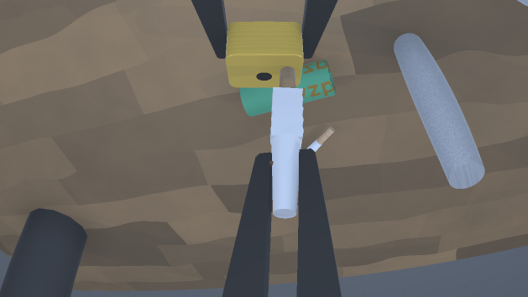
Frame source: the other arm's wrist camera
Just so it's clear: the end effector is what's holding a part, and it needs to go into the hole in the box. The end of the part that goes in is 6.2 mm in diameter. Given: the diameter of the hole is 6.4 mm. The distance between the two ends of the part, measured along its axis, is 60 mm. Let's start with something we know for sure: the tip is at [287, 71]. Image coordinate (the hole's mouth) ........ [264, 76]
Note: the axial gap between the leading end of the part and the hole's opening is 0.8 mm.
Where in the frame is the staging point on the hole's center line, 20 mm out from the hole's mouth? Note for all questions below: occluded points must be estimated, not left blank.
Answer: [264, 121]
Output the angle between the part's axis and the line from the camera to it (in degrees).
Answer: 45 degrees
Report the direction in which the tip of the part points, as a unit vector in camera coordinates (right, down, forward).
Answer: [0.05, -0.86, 0.51]
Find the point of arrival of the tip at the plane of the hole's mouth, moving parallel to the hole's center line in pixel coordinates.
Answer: [287, 70]
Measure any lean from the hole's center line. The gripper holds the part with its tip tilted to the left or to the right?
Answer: The tip is tilted to the right.
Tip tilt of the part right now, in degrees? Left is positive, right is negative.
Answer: -2°
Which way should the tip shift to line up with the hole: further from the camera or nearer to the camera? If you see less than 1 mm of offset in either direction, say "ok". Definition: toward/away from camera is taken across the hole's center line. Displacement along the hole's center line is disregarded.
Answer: Further
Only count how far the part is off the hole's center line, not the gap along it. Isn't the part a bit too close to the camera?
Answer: Yes
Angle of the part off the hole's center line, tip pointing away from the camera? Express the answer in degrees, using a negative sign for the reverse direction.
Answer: +13
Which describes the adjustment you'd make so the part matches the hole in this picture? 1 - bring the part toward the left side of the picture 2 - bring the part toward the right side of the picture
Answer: 1
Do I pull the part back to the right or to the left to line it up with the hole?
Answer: left
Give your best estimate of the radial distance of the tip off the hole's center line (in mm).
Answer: 10.5 mm
